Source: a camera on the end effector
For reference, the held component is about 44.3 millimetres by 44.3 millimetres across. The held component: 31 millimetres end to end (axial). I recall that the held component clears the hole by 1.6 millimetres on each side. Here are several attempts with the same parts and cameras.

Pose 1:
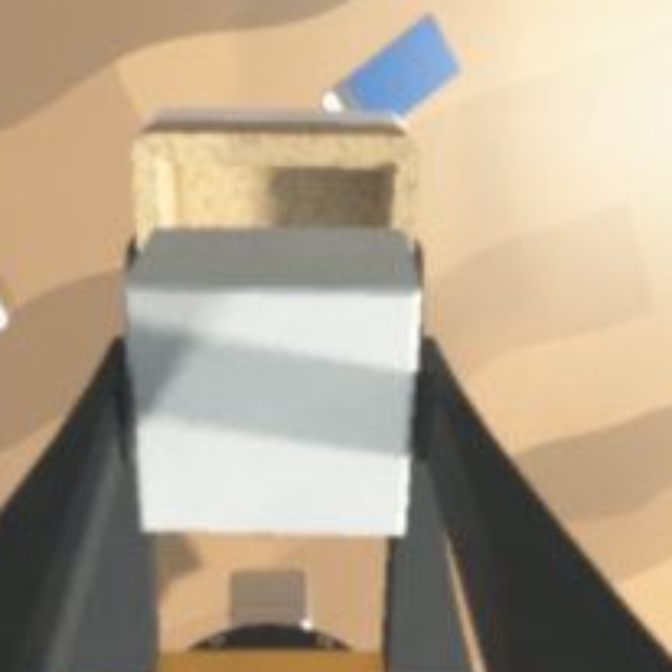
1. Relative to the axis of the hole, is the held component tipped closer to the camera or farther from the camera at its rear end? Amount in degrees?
0.0°

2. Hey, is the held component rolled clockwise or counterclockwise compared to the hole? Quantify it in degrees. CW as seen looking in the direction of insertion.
0.8° counterclockwise

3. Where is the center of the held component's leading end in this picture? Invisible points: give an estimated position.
x=279, y=340

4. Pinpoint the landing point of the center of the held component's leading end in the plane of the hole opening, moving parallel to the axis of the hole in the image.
x=278, y=266

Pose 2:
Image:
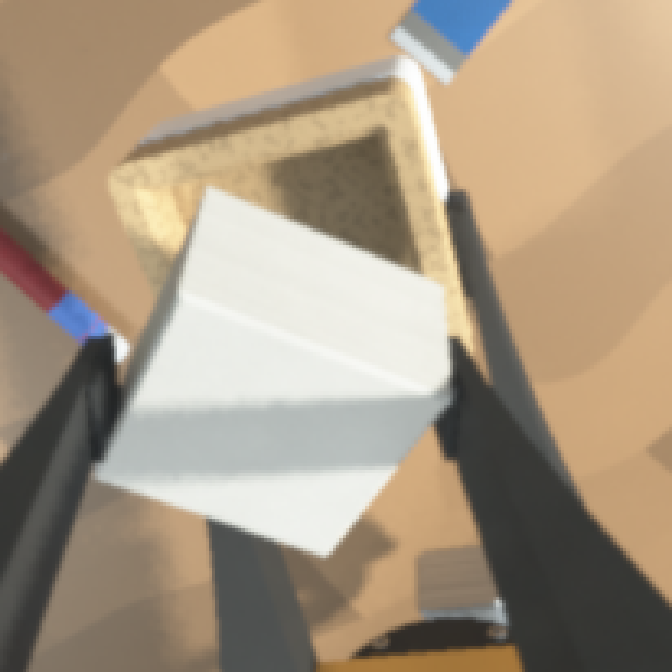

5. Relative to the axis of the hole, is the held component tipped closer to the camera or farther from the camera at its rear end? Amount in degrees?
7.2° farther

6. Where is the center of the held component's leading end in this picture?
x=276, y=325

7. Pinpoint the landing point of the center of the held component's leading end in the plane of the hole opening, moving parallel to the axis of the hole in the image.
x=294, y=276

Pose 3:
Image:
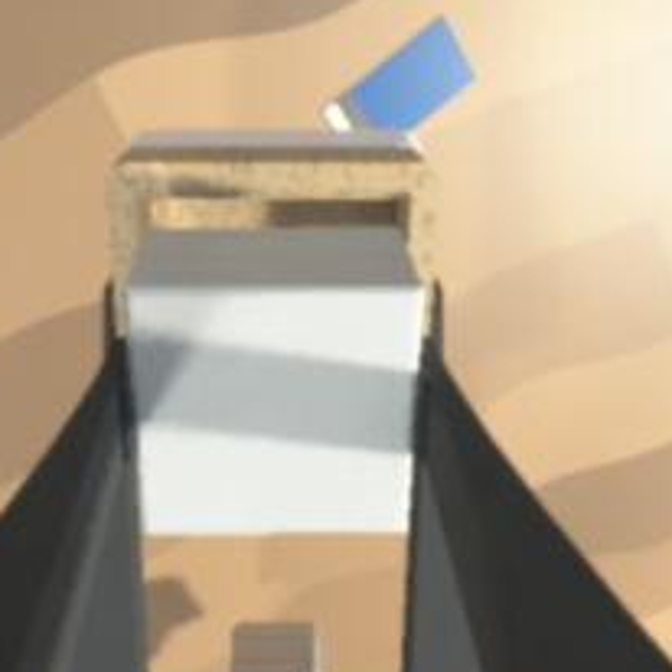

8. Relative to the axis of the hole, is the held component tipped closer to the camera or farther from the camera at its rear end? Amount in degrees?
0.0°

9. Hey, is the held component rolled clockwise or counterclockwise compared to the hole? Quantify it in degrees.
0.0°

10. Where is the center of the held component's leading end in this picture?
x=273, y=340

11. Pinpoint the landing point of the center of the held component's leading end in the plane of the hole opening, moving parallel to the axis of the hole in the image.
x=273, y=319

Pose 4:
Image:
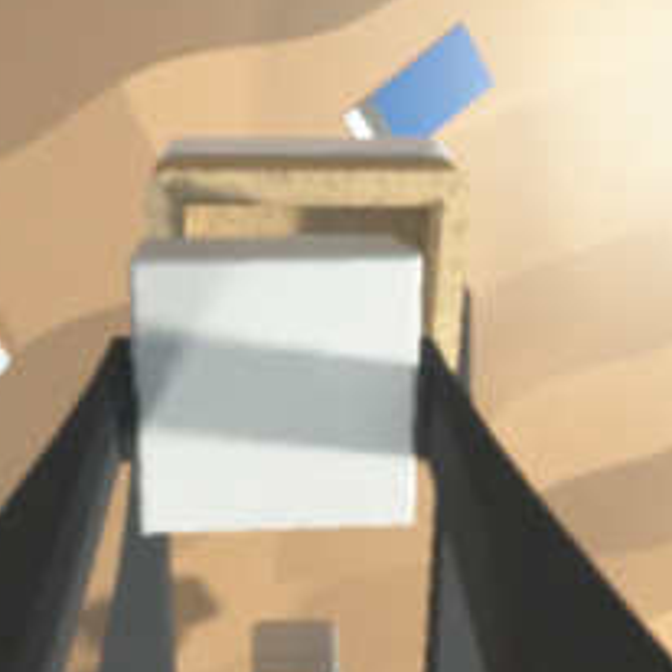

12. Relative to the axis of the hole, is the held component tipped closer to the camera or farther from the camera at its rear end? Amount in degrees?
11.6° closer

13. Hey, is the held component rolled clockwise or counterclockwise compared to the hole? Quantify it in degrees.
0.0°

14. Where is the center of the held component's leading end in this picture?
x=267, y=353

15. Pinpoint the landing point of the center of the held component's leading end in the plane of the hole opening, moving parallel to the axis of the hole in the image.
x=267, y=324

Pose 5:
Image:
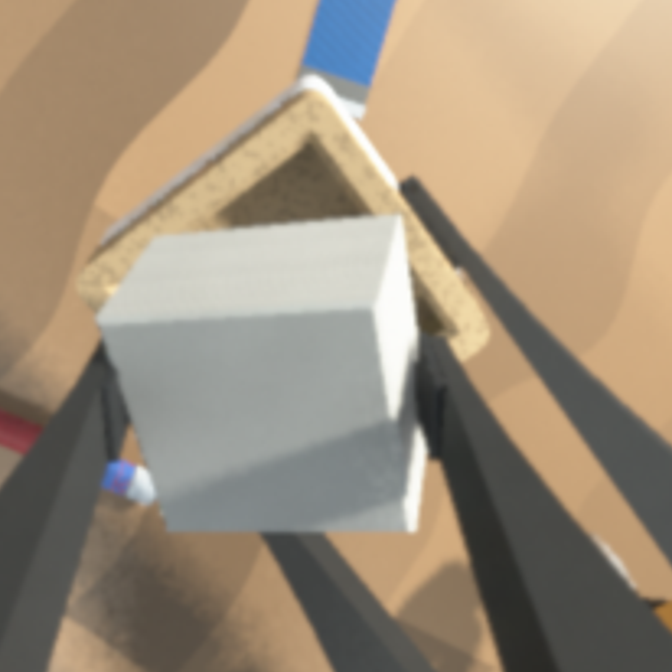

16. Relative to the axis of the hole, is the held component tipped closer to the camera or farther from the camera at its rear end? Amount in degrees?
9.2° farther

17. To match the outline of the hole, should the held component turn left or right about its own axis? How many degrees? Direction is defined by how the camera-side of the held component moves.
27.2° left

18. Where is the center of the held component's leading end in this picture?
x=296, y=332

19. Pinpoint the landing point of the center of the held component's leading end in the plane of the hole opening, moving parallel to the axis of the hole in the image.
x=296, y=304

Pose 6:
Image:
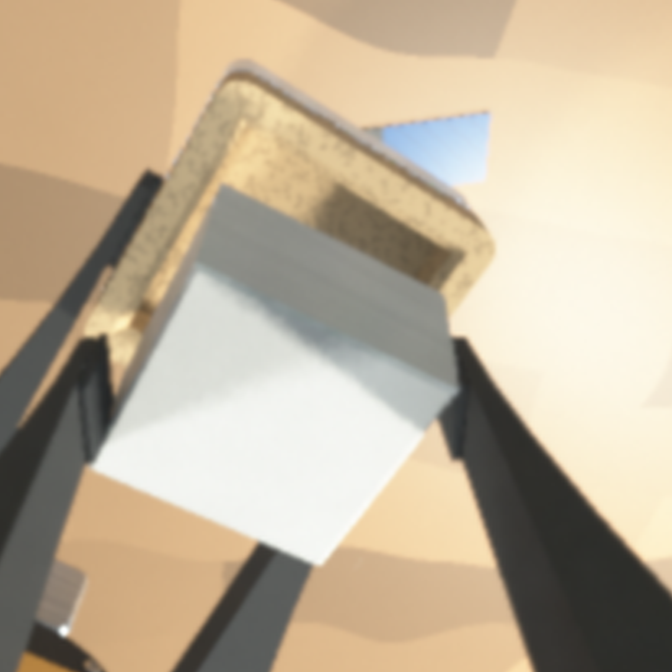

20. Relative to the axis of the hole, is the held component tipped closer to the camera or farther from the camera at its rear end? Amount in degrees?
7.9° farther

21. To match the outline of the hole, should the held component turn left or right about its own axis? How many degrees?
4.0° right

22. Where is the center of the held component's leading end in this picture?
x=278, y=331

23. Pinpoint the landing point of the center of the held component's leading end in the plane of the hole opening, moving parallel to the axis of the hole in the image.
x=278, y=304

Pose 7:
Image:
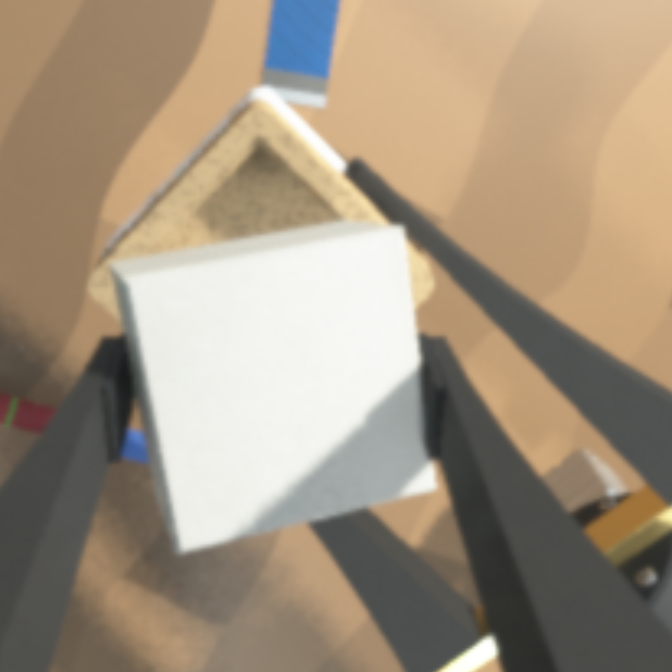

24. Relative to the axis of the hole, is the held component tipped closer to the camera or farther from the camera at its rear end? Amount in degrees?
15.7° closer

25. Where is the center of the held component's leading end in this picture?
x=249, y=357

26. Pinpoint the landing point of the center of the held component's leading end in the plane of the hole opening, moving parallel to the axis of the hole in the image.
x=254, y=263

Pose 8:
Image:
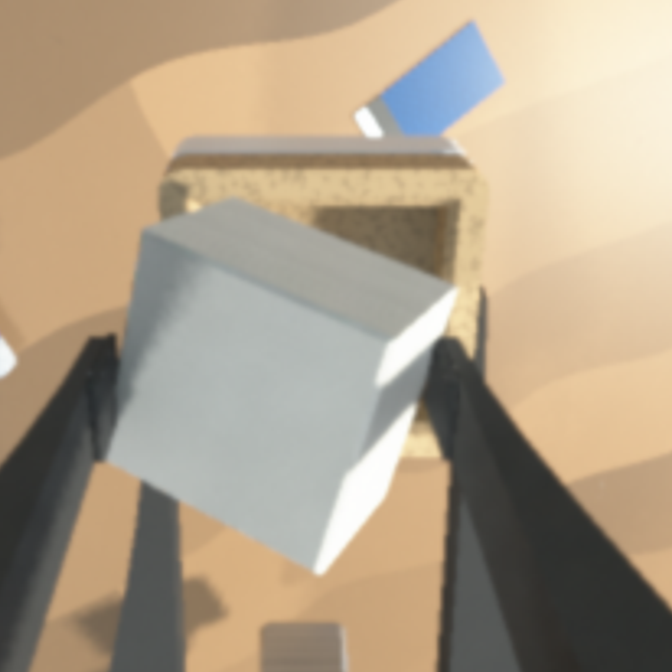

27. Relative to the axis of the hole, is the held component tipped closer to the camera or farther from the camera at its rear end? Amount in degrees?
7.8° closer

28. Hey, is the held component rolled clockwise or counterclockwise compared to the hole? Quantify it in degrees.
13.8° clockwise

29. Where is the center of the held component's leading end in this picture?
x=312, y=347

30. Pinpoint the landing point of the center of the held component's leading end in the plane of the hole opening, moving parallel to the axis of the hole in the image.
x=309, y=320
